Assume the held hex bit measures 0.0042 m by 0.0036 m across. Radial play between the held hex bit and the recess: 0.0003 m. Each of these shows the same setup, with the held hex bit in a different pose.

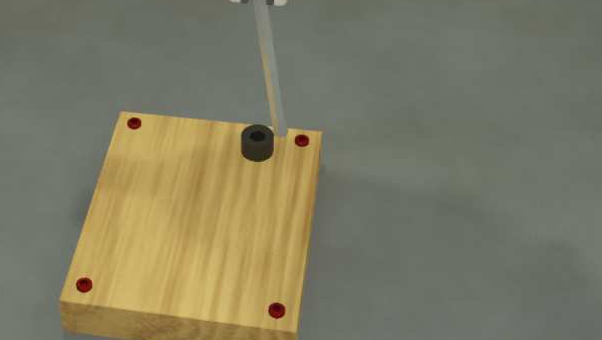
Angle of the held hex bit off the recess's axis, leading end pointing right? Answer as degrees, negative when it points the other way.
9
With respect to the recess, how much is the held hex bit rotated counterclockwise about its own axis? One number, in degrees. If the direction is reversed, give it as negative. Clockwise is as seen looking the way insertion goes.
-3
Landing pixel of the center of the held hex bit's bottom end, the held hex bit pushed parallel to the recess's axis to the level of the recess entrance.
x=280, y=142
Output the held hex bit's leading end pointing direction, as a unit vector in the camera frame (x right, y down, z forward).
[0.19, 0.83, 0.52]

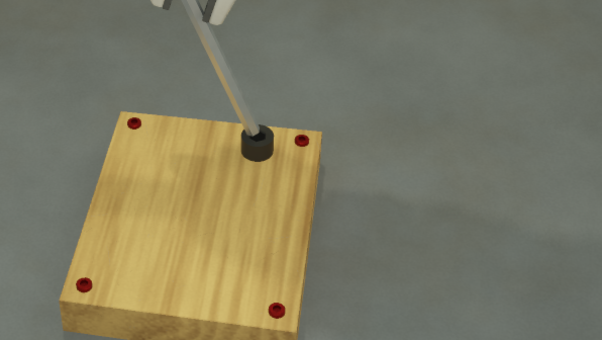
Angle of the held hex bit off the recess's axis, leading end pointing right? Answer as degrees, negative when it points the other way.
21
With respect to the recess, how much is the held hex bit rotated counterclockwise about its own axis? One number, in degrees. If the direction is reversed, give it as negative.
5
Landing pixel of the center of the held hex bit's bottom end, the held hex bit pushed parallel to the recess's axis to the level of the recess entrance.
x=253, y=133
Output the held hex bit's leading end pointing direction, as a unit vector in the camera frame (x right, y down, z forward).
[0.41, 0.74, 0.54]

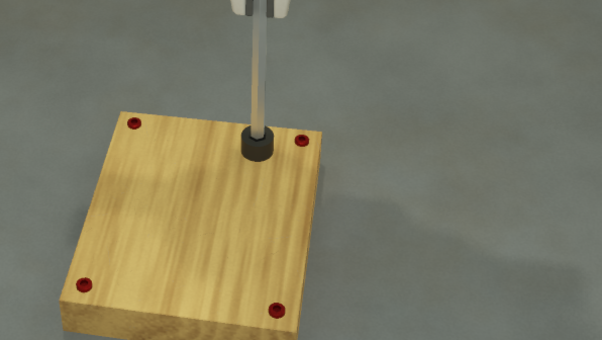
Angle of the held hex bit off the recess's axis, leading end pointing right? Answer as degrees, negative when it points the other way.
0
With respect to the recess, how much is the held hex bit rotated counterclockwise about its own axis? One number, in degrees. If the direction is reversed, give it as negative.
0
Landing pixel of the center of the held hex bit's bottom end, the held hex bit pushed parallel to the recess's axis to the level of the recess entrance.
x=257, y=135
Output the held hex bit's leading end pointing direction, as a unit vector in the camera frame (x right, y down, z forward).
[0.06, 0.76, 0.64]

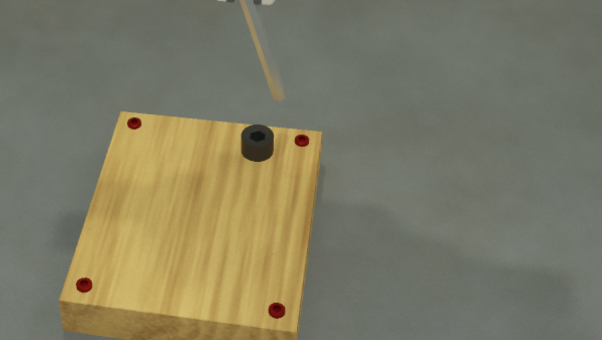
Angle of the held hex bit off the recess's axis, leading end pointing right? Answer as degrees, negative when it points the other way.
12
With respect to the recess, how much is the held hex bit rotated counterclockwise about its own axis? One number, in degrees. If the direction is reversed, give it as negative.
0
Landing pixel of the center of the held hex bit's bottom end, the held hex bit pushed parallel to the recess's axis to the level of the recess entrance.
x=279, y=116
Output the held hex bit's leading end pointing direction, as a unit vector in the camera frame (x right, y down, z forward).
[0.29, 0.58, 0.76]

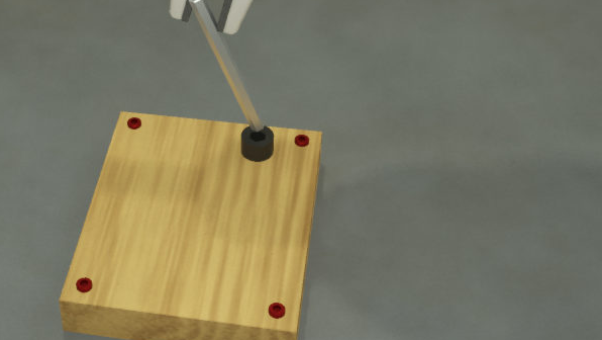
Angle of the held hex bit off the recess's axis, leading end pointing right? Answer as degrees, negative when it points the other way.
18
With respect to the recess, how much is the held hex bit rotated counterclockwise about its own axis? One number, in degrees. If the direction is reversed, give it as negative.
0
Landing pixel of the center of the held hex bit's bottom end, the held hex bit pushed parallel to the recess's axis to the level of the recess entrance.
x=258, y=131
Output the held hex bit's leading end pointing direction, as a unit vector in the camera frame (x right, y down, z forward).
[0.37, 0.63, 0.68]

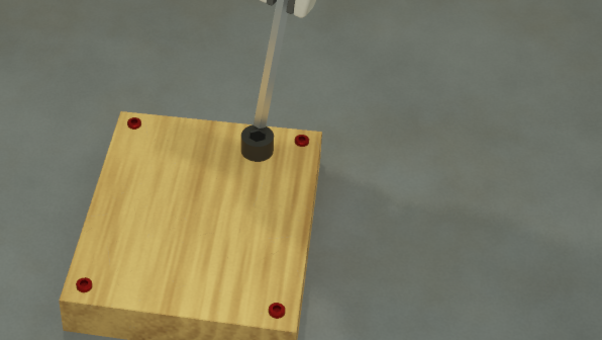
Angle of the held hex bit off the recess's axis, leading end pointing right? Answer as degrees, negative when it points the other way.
-7
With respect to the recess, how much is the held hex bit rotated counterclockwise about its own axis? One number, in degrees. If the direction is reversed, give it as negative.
1
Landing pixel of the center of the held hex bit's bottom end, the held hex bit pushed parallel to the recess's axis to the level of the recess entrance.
x=259, y=126
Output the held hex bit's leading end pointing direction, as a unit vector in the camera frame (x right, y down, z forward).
[-0.06, 0.74, 0.67]

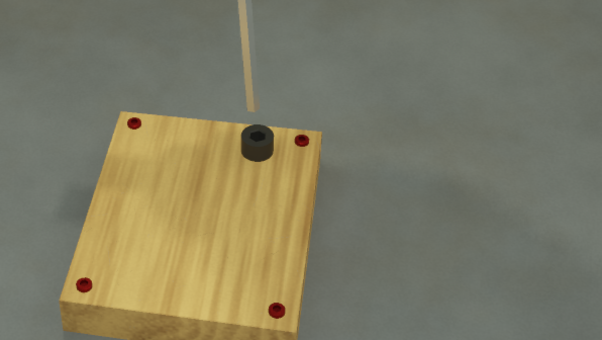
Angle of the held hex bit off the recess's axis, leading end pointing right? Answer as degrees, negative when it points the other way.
4
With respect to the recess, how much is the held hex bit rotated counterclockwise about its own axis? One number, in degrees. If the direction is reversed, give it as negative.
20
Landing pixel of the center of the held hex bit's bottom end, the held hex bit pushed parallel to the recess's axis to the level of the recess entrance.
x=252, y=126
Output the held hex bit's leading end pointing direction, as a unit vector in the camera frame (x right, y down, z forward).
[0.13, 0.73, 0.67]

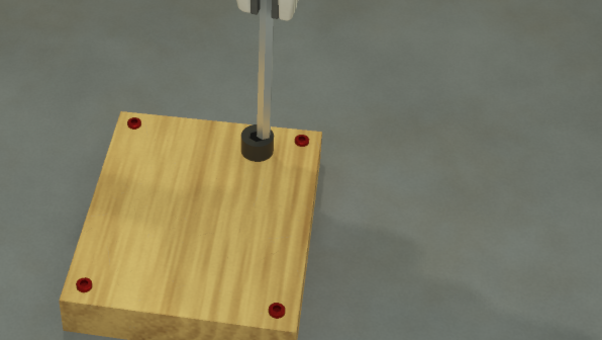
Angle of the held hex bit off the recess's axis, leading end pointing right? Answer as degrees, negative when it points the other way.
0
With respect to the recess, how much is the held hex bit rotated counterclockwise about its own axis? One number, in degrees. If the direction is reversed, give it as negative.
-2
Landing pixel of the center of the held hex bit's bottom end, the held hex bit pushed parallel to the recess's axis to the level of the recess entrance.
x=263, y=135
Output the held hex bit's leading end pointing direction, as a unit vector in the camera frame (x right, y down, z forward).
[0.05, 0.77, 0.63]
